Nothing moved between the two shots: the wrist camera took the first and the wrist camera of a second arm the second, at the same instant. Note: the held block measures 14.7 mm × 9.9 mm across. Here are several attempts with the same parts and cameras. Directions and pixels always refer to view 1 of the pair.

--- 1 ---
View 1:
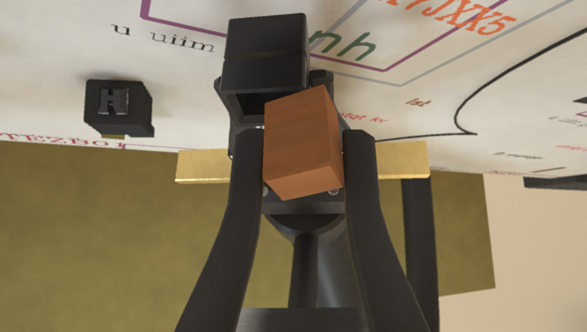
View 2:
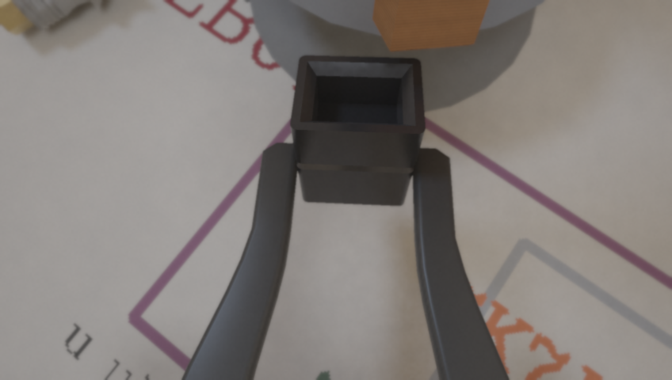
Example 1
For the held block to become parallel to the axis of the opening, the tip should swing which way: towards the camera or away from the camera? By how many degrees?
9° towards
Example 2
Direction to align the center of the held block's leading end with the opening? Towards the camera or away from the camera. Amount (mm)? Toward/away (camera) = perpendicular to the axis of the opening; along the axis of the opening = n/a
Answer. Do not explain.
9.8 mm away
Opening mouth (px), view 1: [267, 108]
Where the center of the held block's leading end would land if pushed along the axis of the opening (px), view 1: [301, 87]

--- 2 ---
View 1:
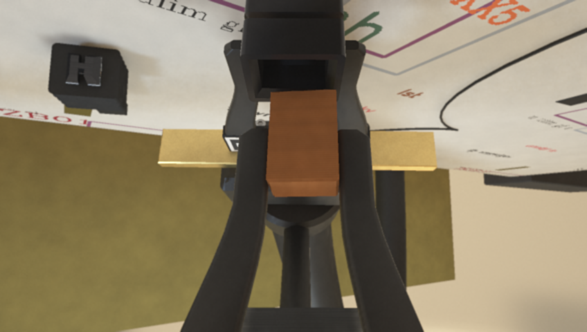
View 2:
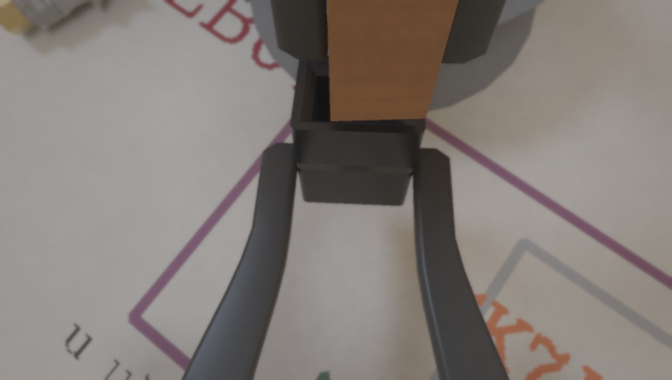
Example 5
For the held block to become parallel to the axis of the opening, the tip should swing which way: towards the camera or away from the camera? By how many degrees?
0°
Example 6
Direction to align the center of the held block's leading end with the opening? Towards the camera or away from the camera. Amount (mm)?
4.1 mm towards
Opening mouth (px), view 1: [293, 80]
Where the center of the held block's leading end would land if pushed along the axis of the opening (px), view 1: [304, 91]

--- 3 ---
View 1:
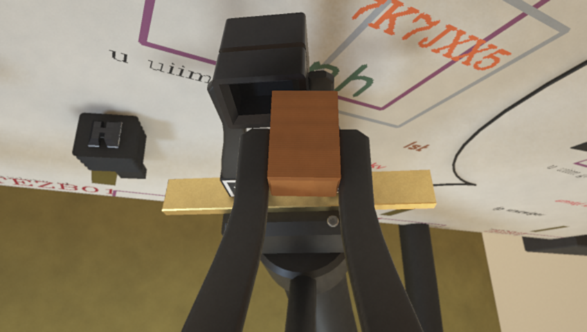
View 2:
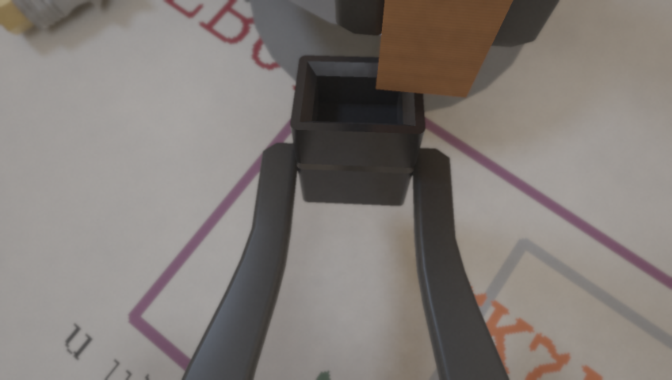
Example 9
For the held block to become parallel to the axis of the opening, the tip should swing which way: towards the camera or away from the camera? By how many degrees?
10° away
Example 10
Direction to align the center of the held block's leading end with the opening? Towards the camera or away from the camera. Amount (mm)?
4.3 mm away
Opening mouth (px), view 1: [263, 103]
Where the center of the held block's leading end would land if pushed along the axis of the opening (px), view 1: [304, 93]

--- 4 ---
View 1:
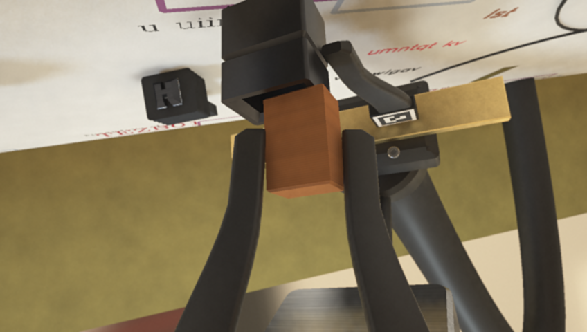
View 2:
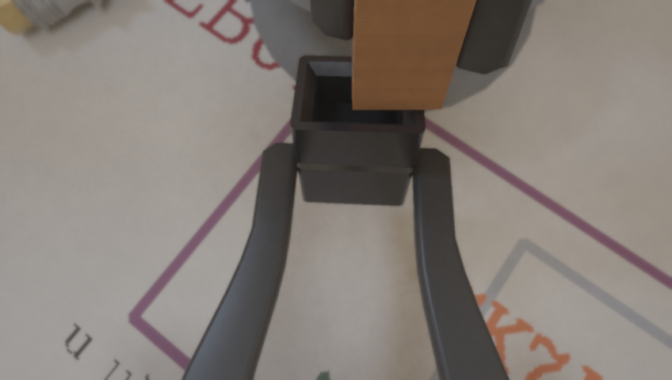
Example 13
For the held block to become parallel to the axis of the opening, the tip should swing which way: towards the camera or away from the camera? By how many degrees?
0°
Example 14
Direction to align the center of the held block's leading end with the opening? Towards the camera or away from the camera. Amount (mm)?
2.9 mm away
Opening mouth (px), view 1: [278, 105]
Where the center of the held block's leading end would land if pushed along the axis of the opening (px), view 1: [301, 98]
